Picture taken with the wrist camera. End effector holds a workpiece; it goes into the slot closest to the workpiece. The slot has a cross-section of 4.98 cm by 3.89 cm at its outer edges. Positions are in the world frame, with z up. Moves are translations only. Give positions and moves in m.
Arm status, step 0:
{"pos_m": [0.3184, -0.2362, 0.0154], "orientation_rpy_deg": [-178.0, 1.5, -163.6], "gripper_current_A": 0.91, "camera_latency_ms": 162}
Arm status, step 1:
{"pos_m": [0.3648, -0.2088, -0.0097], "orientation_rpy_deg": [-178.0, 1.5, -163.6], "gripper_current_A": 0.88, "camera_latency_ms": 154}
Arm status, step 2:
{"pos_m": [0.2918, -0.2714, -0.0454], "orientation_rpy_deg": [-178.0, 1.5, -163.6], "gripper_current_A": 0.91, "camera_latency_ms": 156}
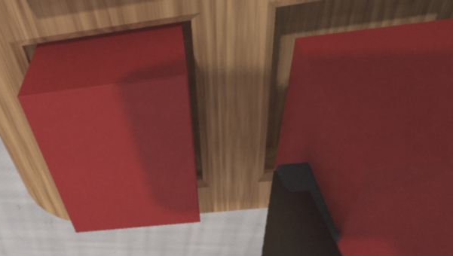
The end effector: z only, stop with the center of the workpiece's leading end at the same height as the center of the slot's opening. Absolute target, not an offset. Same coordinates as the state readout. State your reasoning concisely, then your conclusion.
Now at [0.2918, -0.2714, -0.0454]
Move by [0.0000, 0.0000, -0.0029]
x: 0.2918 + 0.0000 = 0.2918
y: -0.2714 + 0.0000 = -0.2714
z: -0.0454 - 0.0029 = -0.0483
So: [0.2918, -0.2714, -0.0483]
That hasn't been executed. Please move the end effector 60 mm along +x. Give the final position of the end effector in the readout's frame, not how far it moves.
[0.3518, -0.2714, -0.0454]
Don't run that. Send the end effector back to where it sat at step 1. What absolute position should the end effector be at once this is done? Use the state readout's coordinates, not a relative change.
[0.3648, -0.2088, -0.0097]
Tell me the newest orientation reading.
[-178.0, 1.5, -163.6]
